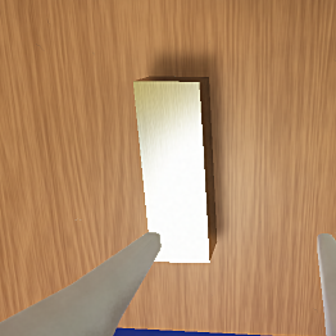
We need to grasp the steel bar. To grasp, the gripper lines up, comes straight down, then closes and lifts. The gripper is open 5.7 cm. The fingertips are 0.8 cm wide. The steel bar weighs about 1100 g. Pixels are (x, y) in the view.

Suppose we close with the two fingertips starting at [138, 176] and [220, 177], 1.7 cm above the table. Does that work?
Yes.
